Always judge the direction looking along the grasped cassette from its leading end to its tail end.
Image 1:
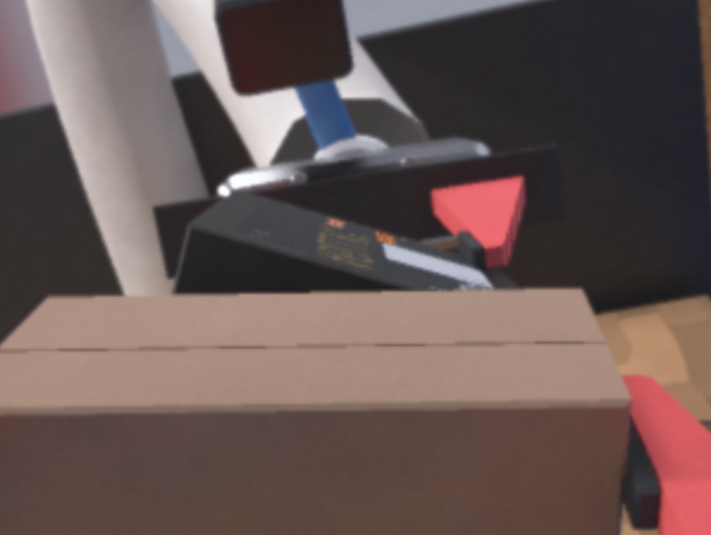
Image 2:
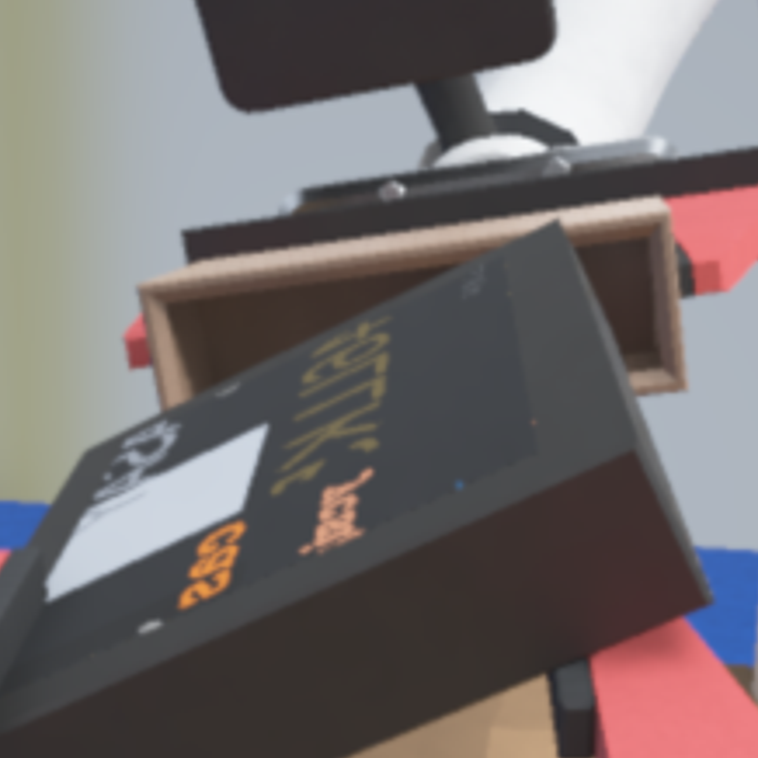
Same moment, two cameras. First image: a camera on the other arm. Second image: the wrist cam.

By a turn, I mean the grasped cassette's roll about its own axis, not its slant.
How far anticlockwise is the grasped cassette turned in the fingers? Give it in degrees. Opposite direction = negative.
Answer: -25

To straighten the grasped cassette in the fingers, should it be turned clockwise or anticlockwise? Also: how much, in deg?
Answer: anticlockwise, 25°
